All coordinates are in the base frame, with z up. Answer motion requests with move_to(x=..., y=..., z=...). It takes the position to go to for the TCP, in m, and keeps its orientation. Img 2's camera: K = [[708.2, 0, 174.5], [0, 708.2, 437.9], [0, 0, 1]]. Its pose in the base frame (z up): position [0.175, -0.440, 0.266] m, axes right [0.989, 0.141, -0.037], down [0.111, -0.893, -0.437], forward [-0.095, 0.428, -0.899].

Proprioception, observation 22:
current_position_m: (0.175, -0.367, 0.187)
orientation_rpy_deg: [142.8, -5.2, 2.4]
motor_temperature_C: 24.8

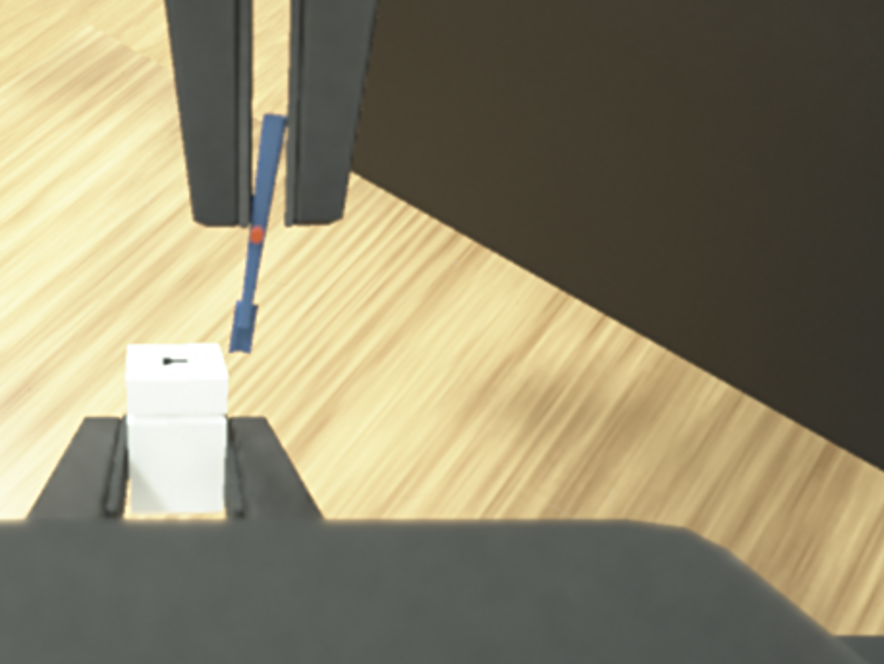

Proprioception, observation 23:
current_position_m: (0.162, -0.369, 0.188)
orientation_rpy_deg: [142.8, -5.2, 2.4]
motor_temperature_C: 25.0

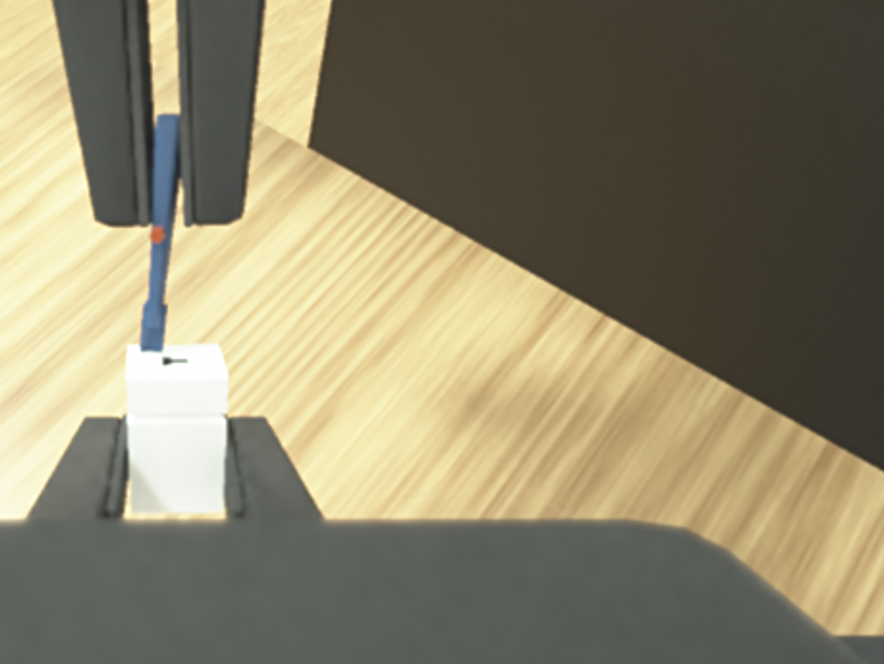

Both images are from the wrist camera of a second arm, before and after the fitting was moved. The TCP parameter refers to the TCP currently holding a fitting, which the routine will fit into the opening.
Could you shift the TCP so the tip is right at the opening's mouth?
move_to(x=0.166, y=-0.372, z=0.190)
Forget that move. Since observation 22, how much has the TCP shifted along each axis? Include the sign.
(-0.013, -0.002, 0.001)
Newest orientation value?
[142.8, -5.2, 2.4]
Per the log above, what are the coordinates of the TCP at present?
(0.162, -0.369, 0.188)
